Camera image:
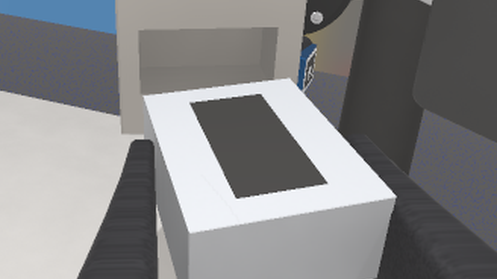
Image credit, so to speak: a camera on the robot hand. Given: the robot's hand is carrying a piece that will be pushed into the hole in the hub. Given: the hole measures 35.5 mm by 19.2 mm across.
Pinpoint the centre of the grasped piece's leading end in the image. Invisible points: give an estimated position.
[216, 120]

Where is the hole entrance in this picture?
[207, 62]

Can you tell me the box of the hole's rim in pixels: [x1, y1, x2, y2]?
[138, 27, 278, 95]

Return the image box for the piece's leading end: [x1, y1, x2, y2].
[142, 77, 289, 162]

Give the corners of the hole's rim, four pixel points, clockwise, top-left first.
[138, 30], [278, 27], [272, 92], [140, 95]

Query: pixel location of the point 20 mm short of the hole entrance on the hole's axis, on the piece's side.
[218, 105]

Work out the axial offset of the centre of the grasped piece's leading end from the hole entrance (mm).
16.8 mm

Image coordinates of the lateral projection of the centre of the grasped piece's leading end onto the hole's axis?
[216, 97]

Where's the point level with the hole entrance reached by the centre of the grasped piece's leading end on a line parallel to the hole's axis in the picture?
[207, 83]

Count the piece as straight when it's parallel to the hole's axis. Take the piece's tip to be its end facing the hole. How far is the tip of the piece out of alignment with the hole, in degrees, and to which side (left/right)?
10 degrees, left

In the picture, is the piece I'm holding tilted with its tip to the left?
Yes

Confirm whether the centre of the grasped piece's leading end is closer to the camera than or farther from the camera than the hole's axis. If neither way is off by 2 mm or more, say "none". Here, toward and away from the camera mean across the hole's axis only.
farther

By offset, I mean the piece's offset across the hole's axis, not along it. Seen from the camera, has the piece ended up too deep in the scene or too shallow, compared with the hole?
Too deep

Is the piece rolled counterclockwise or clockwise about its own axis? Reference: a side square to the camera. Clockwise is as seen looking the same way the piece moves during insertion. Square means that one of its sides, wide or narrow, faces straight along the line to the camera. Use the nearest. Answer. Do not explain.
clockwise
